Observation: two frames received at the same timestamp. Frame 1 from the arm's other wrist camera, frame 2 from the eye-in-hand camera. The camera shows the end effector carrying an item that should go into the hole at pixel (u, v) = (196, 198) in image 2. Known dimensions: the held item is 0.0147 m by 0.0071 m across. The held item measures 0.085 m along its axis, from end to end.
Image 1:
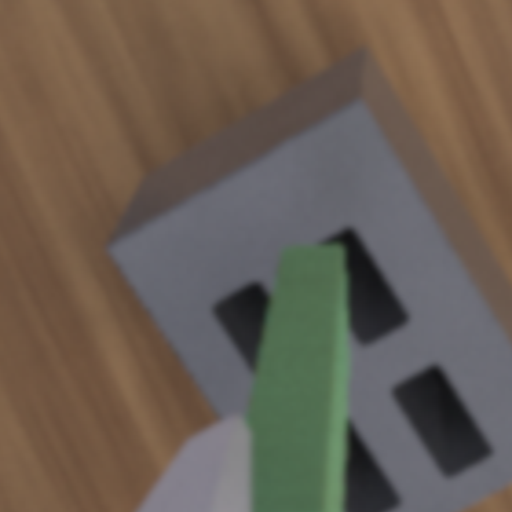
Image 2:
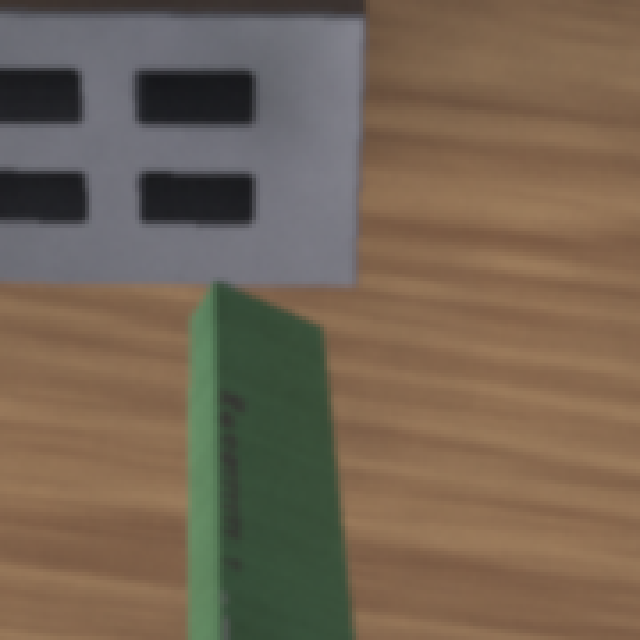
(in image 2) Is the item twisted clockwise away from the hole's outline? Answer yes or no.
Yes
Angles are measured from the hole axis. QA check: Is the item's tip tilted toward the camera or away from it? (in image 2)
The tip is tilted 3° toward the camera.
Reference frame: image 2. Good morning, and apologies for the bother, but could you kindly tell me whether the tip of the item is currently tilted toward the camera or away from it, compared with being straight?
Toward
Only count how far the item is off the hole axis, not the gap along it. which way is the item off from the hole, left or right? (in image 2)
right
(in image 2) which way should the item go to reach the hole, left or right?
left
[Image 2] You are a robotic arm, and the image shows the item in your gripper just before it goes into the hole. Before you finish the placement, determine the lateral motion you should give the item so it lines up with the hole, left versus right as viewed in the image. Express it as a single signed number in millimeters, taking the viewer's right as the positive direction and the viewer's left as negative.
-8 mm
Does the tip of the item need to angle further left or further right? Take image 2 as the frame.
Further right
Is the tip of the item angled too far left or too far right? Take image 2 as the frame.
Too far left
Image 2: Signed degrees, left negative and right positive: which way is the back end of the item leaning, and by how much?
+3°
